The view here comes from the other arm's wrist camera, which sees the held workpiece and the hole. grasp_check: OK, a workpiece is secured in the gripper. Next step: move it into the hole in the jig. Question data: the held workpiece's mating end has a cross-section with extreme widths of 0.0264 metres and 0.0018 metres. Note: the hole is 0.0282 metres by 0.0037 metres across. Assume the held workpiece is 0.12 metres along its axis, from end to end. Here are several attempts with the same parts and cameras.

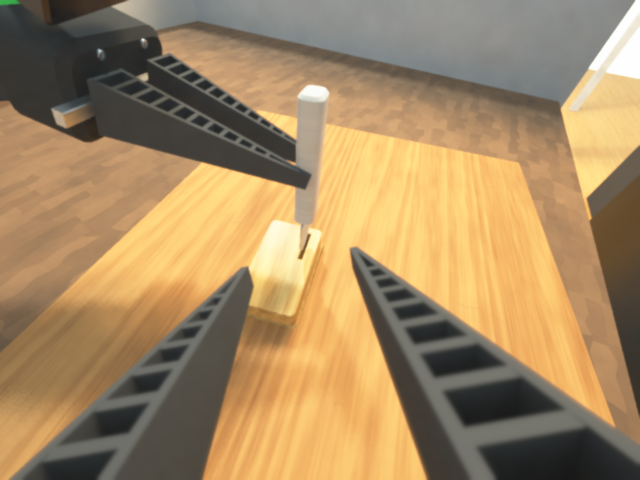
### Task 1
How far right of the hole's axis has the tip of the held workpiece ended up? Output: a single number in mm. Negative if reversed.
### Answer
-0.7
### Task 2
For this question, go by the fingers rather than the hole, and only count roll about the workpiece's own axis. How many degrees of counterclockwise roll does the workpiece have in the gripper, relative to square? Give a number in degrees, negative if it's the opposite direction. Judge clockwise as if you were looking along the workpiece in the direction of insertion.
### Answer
0
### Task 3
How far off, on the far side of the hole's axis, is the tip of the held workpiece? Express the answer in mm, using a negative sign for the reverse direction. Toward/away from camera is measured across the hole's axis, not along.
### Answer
-4.3
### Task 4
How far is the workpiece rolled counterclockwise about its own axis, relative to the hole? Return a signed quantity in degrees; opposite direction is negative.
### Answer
2
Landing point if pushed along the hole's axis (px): (303, 249)

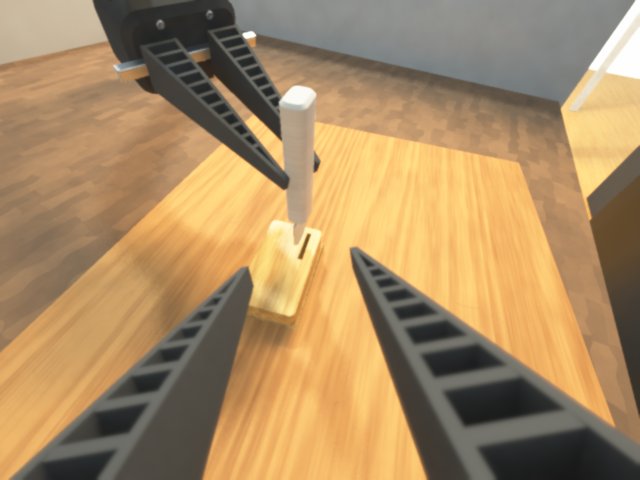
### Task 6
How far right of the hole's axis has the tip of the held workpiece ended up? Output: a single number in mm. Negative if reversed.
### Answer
-3.4
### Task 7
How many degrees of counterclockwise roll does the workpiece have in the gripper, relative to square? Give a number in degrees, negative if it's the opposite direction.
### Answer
29
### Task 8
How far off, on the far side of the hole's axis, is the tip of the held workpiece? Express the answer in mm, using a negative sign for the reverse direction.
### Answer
0.2
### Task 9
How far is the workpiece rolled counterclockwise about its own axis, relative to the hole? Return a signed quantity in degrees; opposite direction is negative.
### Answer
-3
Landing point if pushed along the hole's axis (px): (300, 245)

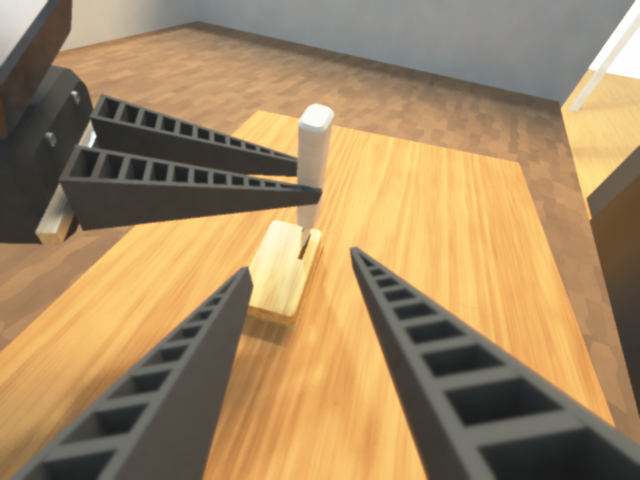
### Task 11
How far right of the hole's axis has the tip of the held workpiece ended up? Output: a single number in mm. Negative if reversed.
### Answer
1.6
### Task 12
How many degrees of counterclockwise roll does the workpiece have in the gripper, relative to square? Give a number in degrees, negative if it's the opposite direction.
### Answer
-32
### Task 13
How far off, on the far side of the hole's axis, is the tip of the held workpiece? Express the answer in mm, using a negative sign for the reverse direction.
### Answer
4.2
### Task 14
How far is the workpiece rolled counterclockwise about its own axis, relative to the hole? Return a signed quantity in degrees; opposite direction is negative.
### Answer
-5
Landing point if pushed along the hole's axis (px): (306, 241)

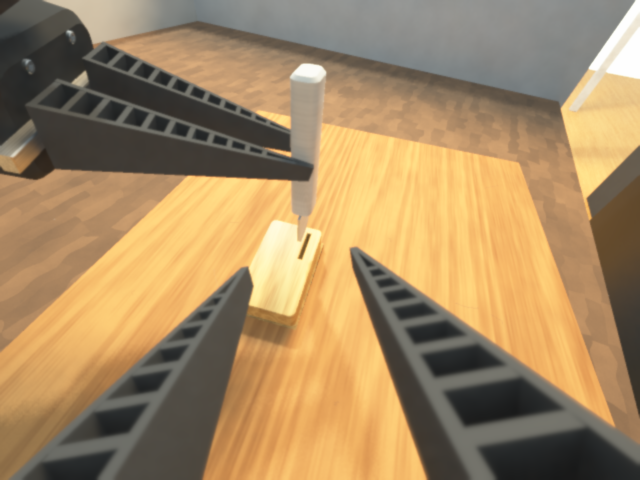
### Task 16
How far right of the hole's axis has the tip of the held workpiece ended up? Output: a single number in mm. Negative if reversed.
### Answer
-1.5
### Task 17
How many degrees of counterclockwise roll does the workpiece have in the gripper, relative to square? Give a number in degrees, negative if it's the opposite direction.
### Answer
-17
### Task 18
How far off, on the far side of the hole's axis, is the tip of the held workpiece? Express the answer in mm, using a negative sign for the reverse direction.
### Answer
-4.4
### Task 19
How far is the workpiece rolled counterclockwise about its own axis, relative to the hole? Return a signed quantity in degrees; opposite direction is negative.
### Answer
1
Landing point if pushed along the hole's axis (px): (302, 250)

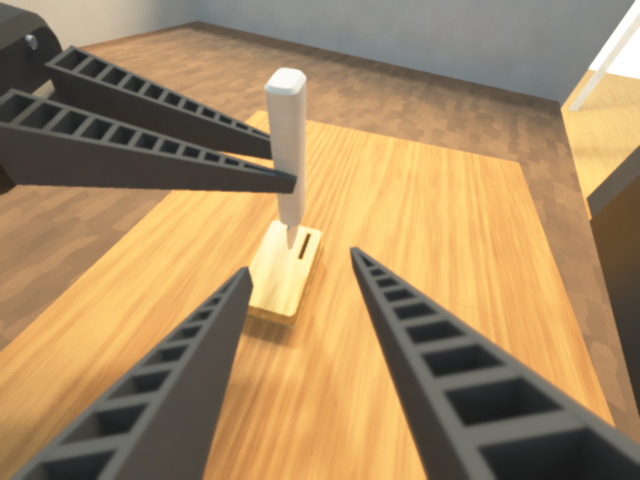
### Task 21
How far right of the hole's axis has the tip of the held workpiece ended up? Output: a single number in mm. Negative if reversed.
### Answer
-8.5
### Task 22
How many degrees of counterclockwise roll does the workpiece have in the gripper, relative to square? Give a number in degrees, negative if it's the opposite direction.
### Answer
-13
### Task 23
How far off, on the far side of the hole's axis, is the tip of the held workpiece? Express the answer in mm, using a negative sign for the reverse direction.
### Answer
-12.8
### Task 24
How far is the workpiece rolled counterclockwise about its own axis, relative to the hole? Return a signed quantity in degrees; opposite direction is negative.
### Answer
2
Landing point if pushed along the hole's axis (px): (295, 258)

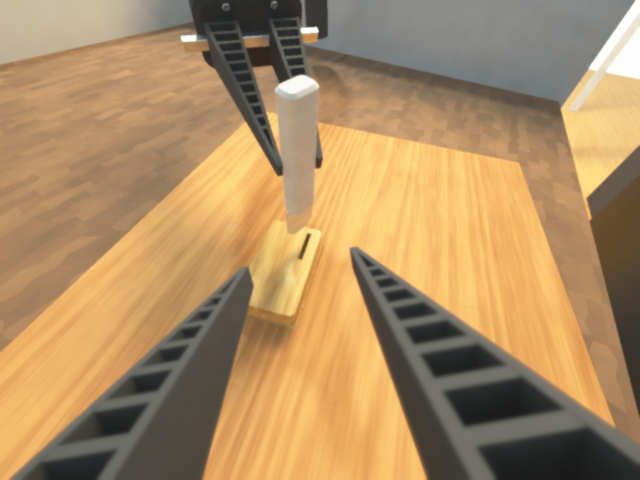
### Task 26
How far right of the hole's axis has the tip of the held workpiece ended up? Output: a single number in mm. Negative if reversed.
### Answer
-3.8
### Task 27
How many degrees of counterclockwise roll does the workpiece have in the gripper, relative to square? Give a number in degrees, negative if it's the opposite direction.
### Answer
27
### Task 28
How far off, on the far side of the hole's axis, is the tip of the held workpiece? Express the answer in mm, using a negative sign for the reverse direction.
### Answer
6.5
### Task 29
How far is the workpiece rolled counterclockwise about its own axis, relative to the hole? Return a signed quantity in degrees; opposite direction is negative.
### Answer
-29
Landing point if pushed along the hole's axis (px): (300, 239)
